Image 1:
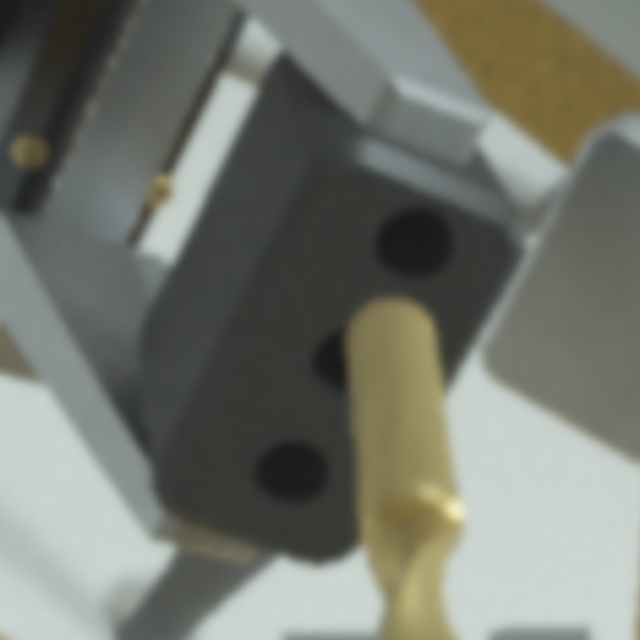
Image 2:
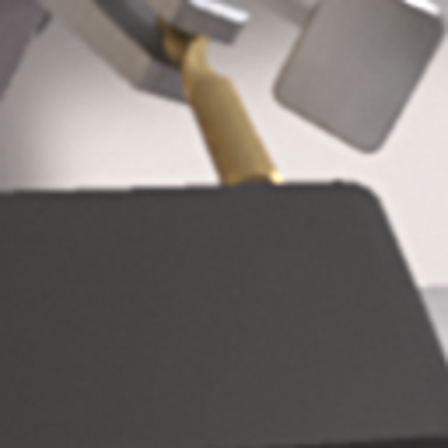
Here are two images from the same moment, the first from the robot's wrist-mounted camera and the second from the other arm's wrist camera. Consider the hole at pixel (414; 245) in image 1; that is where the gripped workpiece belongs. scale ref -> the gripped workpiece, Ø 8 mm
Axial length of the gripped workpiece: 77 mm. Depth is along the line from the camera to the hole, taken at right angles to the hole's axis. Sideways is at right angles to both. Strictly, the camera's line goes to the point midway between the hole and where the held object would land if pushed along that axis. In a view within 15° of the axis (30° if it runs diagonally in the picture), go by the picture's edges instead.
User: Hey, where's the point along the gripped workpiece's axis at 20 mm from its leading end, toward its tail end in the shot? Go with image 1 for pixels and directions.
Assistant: (402, 440)
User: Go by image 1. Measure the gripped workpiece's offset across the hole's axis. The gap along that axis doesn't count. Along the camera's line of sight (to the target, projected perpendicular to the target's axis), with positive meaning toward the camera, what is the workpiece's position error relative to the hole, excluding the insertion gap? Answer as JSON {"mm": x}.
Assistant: {"mm": 4.8}
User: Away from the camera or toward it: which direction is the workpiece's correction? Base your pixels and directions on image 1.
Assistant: Away from the camera.
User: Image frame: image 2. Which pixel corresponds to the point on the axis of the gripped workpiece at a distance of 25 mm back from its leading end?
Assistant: (222, 120)
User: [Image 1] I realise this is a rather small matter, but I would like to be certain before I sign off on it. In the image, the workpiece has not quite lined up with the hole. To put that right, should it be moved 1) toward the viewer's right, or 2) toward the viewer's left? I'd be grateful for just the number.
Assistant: 1
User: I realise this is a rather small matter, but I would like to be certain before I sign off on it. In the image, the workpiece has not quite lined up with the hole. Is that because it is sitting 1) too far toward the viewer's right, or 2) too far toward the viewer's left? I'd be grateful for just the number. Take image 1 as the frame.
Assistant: 2
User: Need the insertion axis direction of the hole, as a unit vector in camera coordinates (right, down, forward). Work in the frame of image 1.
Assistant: [-0.11, -0.44, 0.89]
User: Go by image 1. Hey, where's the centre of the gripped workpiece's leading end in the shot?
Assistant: (390, 334)
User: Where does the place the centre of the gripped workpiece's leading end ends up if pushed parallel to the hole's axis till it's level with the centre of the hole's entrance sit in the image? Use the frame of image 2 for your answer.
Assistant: (289, 320)
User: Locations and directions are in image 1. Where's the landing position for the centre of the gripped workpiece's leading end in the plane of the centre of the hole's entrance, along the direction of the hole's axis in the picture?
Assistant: (350, 226)
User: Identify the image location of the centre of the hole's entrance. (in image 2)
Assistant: (303, 268)
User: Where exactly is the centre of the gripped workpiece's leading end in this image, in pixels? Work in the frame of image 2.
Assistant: (256, 195)
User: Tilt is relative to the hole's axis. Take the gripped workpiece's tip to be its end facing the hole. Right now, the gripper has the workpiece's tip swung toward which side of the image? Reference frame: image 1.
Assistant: Right
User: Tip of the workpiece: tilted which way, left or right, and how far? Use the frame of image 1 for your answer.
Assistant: 6° to the right
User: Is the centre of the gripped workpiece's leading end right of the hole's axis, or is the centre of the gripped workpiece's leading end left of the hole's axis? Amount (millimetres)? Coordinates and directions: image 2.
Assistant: 3.0 mm left
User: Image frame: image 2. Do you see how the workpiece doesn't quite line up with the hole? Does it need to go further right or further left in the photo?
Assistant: It needs to go further right.
